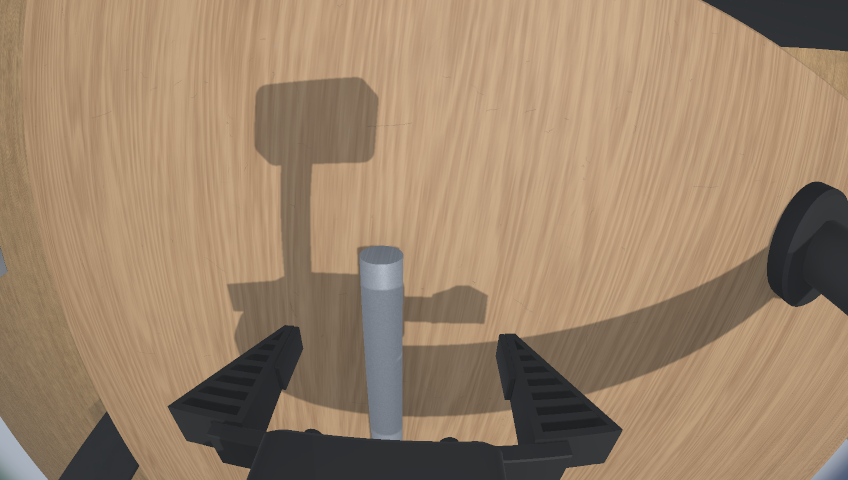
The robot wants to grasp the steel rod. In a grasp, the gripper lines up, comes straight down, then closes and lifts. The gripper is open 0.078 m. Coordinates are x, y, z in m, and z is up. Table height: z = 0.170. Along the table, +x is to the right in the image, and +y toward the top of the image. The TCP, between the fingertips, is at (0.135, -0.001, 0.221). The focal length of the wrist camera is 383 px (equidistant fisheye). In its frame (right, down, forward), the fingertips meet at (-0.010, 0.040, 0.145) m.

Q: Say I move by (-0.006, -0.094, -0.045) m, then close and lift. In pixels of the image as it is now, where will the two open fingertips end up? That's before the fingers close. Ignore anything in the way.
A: (339, 409) and (461, 414)

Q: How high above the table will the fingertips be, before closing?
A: 0.006 m

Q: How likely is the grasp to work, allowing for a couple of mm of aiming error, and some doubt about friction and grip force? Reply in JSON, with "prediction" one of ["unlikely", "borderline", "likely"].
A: {"prediction": "likely"}

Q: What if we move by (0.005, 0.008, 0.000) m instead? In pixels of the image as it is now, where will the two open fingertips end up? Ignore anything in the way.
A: (311, 322) and (513, 328)

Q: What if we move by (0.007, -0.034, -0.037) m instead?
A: (344, 347) and (493, 351)

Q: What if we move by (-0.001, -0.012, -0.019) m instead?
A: (315, 333) and (485, 339)

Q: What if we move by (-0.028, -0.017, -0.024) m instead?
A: (267, 331) and (425, 341)

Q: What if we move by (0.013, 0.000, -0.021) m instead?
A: (342, 309) and (518, 314)

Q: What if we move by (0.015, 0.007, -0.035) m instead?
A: (351, 282) and (519, 286)
